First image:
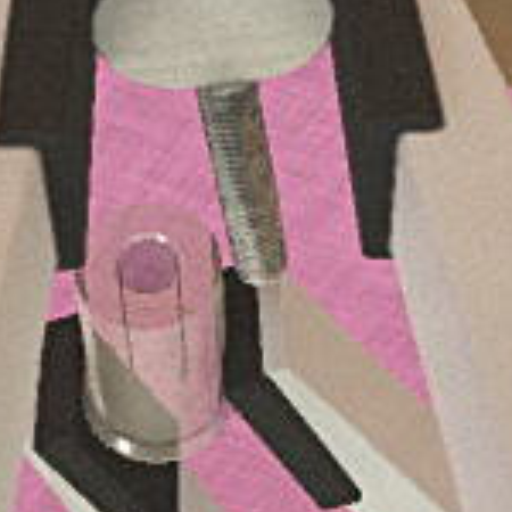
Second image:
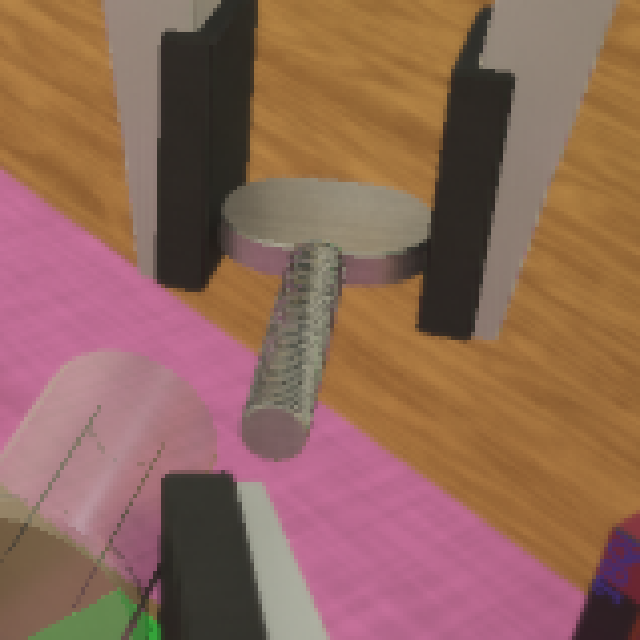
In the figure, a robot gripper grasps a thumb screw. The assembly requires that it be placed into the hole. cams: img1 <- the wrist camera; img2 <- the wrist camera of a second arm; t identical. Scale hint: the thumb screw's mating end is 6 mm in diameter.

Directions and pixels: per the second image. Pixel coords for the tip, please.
(272, 434)

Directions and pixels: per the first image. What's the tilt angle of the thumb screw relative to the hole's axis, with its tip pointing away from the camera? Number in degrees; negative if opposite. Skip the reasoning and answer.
-0.9

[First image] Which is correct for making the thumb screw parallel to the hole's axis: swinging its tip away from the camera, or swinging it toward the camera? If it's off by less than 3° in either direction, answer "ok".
ok

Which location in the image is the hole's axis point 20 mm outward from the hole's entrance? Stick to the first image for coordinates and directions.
(134, 139)

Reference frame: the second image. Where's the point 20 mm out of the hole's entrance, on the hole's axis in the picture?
(197, 311)

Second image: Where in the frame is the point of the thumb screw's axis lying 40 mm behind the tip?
(330, 213)

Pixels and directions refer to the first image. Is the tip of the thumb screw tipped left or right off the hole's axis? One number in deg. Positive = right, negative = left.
6.3

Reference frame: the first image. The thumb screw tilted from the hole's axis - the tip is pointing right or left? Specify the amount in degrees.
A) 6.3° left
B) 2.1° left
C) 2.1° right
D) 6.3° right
D

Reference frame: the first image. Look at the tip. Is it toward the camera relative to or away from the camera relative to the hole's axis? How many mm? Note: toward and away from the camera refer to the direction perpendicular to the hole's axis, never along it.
toward, 1.8 mm

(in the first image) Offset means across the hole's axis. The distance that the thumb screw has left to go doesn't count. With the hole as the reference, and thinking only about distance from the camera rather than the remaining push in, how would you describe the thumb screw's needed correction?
Further from the camera

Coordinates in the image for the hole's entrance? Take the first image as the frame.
(147, 262)

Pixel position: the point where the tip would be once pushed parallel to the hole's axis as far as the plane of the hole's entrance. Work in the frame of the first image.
(261, 271)

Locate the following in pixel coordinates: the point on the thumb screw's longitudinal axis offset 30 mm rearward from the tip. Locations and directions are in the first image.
(221, 63)

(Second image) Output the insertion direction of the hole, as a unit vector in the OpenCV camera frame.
[-0.41, 0.54, -0.74]

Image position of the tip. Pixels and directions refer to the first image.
(261, 261)

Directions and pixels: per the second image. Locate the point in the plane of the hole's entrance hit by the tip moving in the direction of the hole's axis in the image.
(267, 445)

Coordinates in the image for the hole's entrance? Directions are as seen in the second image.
(129, 429)
